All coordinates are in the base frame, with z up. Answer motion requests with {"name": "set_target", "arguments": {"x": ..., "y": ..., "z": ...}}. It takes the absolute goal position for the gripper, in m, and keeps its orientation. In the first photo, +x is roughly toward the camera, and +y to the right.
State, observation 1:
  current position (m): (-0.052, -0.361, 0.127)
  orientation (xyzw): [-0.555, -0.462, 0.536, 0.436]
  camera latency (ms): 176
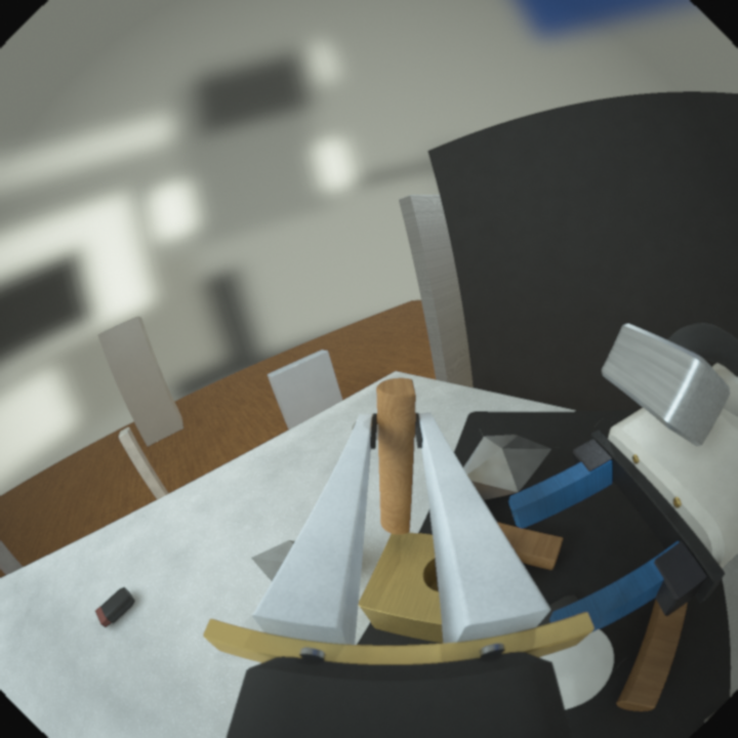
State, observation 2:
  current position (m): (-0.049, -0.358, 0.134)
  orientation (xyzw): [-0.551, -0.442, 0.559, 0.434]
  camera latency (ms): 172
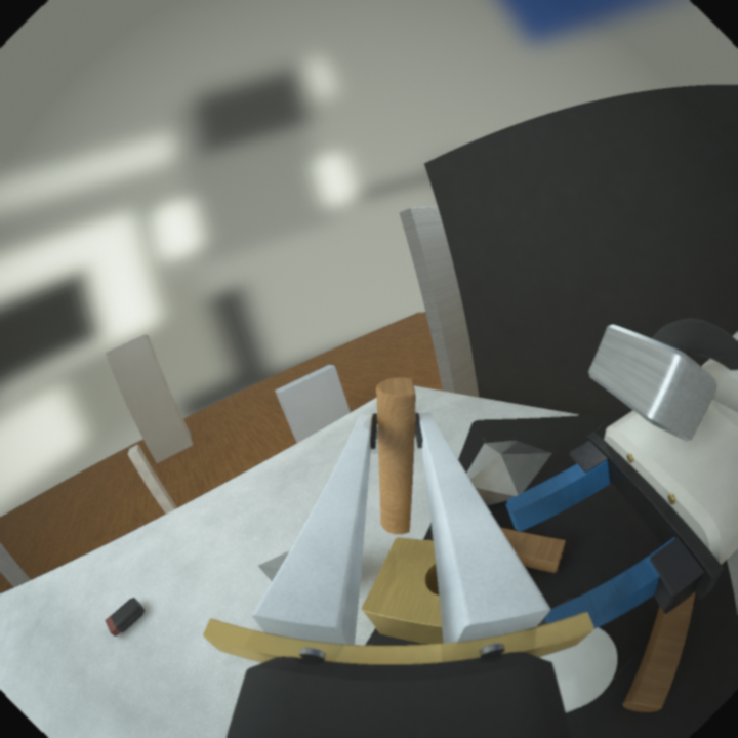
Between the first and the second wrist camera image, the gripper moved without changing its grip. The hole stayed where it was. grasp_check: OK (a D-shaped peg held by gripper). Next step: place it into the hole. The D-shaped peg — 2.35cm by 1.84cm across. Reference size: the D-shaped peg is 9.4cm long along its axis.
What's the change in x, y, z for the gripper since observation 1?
(0.003, 0.003, 0.007)

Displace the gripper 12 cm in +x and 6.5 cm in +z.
{"name": "set_target", "arguments": {"x": 0.071, "y": -0.358, "z": 0.199}}
